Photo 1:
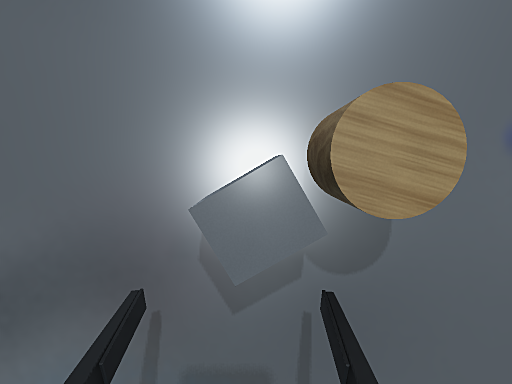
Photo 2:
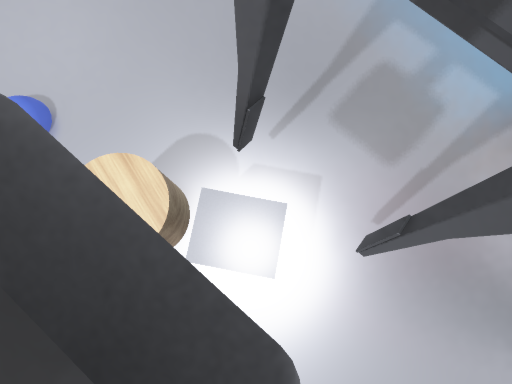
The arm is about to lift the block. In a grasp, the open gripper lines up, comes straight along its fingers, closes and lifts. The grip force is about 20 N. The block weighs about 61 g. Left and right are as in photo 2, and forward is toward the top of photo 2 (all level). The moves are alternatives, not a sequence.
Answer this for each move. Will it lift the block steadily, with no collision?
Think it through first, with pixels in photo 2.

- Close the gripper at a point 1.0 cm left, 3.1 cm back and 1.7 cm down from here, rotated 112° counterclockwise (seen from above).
Open fingertips: [258, 322] and [302, 187]
Their height above the table: 1.4 cm
Way in: clear.
The fingers overlap it by 3.1 cm from their tips.
Width at the pads: 3.7 cm
Once gripped, the pads press on it head-on.
Weight: about 61 g
Center of mass: [239, 234]
The pads can hold that.
Answer: Yes.

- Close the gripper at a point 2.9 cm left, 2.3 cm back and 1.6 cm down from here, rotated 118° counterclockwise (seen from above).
Open fingertips: [229, 308] and [262, 171]
Their height above the table: 1.5 cm
Way in: clear.
The fingers overlap it by 3.0 cm from their tips.
Width at the pads: 3.7 cm
Once gripped, the pads press on it head-on.
Weight: about 61 g
Center of mass: [239, 234]
The pads can hold that.
Answer: Yes.

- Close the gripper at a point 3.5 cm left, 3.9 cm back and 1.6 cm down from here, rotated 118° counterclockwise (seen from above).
Open fingertips: [219, 340] and [253, 198]
Their height above the table: 1.5 cm
Way in: clear.
The fingers overlap it by 2.9 cm from their tips.
Width at the pads: 3.6 cm
Once gripped, the pads press on it head-on.
Weight: about 61 g
Center of mass: [239, 234]
The pads can hold that.
Answer: Yes.
